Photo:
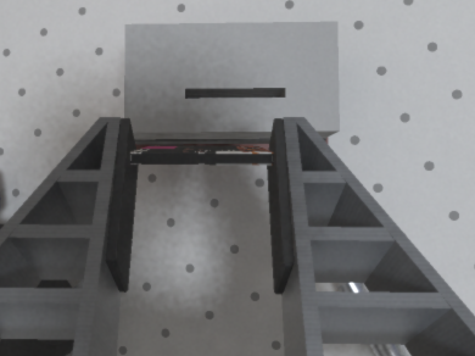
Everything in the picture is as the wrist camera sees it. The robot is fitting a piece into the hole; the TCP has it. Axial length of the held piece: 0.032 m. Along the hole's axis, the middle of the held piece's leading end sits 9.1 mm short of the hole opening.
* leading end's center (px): (204, 150)
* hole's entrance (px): (235, 93)
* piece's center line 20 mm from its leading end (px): (202, 154)
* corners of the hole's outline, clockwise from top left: (185, 88), (285, 87), (285, 97), (185, 98)
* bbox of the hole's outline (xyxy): [185, 87, 285, 98]
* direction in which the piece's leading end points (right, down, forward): [0.04, -0.07, 1.00]
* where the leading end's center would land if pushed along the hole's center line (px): (204, 153)
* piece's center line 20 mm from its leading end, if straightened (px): (203, 141)
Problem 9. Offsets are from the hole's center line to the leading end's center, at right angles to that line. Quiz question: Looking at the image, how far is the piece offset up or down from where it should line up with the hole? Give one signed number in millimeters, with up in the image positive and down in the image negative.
-15 mm
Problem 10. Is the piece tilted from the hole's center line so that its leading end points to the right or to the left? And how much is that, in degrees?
right, 0.2 deg
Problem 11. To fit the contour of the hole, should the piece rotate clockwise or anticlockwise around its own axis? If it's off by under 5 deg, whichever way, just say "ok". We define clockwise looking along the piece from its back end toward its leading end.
ok
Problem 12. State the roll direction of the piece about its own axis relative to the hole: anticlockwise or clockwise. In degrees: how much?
clockwise, 0.5 deg
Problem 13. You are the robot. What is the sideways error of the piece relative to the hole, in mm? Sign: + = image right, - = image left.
-7 mm
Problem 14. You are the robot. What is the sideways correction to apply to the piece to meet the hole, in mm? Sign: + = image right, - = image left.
+7 mm
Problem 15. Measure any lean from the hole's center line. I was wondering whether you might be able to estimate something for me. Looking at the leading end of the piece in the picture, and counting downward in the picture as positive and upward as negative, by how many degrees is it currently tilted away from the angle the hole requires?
-7.2°
